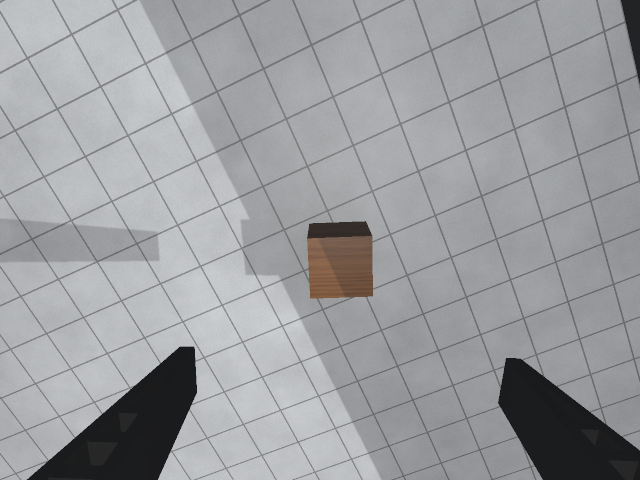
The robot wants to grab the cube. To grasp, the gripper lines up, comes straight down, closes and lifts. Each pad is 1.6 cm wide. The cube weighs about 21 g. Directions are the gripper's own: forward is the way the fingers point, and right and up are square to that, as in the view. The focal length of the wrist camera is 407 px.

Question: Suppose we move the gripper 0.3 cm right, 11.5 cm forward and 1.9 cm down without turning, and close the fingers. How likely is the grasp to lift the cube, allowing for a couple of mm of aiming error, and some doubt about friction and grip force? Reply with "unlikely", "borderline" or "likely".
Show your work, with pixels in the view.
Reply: Open fingertips: (262, 285) and (419, 291)
Their height above the table: 0.7 cm
Way in: clear.
The fingers overlap it by 2.6 cm from their tips.
Width at the pads: 3.2 cm
Once gripped, the pads press on it head-on.
Weight: about 21 g
Center of mass: (339, 258), 1.6 cm horizontally from the middle of where it's gripped
The pads can hold that.
Answer: likely

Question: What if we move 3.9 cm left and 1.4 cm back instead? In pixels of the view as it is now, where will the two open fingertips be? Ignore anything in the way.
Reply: (34, 394) and (378, 406)

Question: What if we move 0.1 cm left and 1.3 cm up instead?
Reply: (191, 331) and (506, 342)

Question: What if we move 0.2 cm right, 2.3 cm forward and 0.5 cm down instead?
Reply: (221, 344) and (478, 353)

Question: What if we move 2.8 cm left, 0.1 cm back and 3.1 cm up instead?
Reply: (87, 272) and (418, 284)
